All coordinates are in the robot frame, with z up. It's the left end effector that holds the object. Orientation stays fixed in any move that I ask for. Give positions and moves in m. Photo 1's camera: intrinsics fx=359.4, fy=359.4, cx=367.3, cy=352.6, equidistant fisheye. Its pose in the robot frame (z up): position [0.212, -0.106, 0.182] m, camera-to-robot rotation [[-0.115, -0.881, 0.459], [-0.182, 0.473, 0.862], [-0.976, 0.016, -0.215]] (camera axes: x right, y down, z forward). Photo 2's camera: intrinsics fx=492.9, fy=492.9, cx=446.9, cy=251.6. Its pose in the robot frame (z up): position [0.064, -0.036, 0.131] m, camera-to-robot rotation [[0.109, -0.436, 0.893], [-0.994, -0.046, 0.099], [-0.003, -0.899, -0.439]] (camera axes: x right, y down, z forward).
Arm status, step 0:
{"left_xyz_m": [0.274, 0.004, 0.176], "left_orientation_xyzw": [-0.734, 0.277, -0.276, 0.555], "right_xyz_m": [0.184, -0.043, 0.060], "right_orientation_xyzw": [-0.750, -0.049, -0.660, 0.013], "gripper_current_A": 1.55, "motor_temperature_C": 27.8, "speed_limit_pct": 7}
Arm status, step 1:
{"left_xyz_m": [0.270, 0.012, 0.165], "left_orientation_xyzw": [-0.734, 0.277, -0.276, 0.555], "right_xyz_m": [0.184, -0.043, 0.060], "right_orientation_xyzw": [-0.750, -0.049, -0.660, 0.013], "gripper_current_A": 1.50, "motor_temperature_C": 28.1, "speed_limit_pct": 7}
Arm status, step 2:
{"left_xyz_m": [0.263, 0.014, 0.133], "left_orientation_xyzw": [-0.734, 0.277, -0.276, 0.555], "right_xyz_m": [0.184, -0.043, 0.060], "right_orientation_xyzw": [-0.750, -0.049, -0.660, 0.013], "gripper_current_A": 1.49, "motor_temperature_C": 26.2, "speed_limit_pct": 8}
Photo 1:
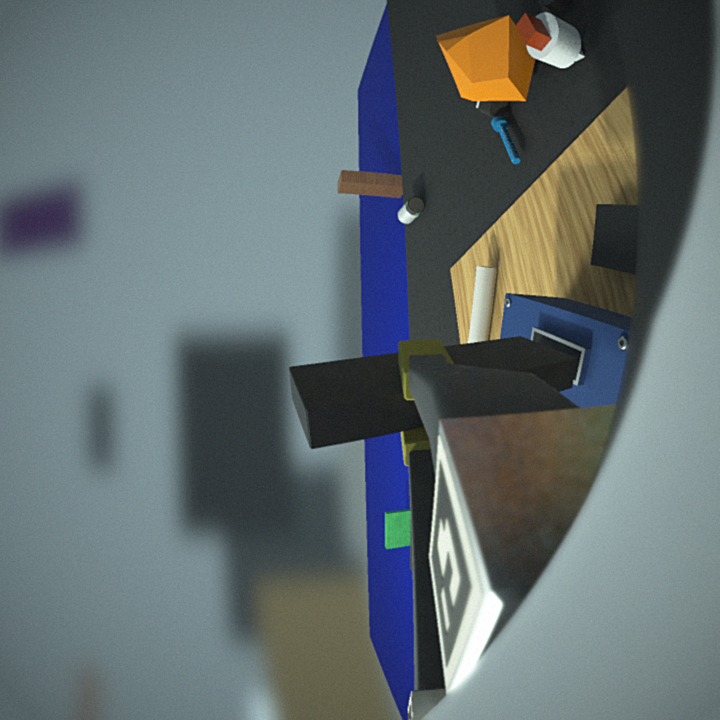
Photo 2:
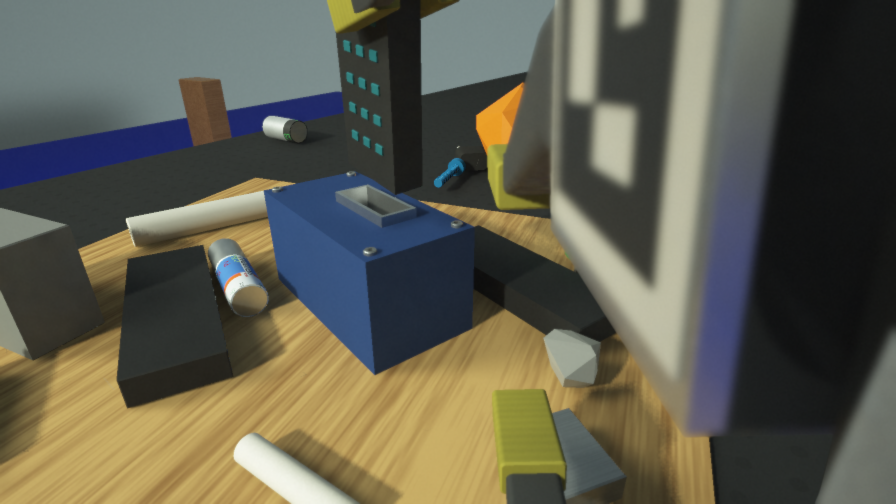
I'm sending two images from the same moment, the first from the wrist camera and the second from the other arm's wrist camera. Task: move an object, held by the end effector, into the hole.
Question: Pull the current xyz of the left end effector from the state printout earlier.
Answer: [0.263, 0.014, 0.133]

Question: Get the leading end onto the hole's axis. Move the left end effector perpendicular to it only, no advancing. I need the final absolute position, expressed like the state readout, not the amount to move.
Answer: [0.270, 0.021, 0.133]

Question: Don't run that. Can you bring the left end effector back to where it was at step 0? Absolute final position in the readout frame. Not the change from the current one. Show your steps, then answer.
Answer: Now at [0.263, 0.014, 0.133]
Move by [0.011, -0.010, 0.043]
x: 0.263 + 0.011 = 0.274
y: 0.014 - 0.010 = 0.004
z: 0.133 + 0.043 = 0.176
Answer: [0.274, 0.004, 0.176]
